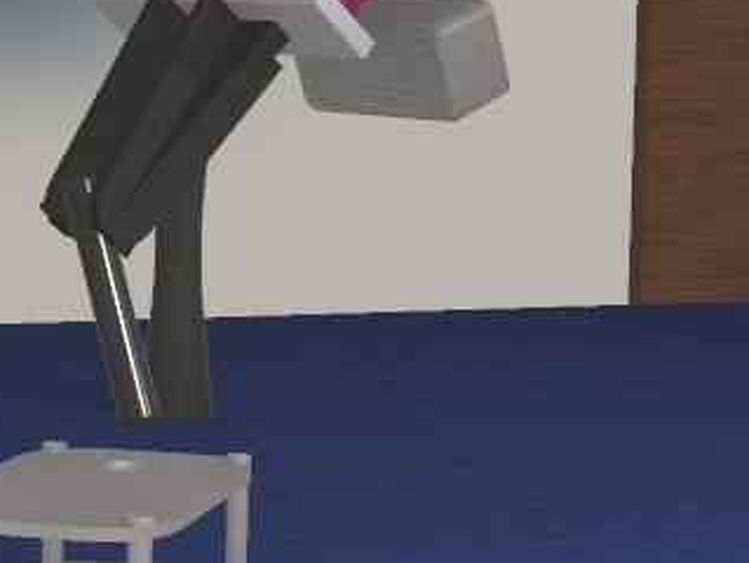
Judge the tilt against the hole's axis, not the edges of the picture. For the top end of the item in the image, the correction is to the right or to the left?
right
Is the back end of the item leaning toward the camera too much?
No
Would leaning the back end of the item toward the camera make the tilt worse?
No
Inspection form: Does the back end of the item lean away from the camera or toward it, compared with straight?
The back end leans 22° away from the camera.
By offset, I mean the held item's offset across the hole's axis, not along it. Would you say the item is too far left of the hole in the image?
No
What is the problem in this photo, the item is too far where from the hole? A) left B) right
B
